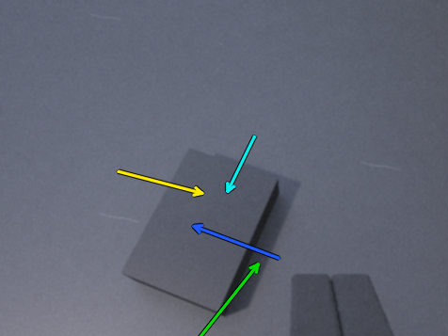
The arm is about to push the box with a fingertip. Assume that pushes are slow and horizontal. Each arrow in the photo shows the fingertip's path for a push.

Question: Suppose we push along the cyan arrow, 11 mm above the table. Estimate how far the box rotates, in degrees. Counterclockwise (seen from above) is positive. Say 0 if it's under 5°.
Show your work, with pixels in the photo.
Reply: The push goes from (254, 136) to (227, 191).
In the photo, it goes mostly down.
The center of mass is at (206, 229).
The push's line passes through the center of mass.
Pushing down, through the center of mass, slides it with almost no turn.
Answer: 0
